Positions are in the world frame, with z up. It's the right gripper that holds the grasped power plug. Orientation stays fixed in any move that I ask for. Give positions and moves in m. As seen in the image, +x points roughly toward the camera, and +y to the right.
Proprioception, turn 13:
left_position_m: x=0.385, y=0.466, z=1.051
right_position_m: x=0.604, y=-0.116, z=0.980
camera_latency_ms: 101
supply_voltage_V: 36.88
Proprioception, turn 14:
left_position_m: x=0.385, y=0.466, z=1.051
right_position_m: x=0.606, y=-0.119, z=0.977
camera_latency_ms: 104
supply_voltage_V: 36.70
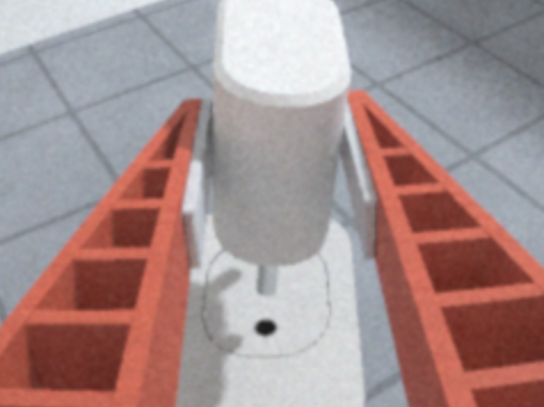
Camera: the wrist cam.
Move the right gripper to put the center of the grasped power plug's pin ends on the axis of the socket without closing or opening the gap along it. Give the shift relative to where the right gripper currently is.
x=0.003, y=0.000, z=0.000
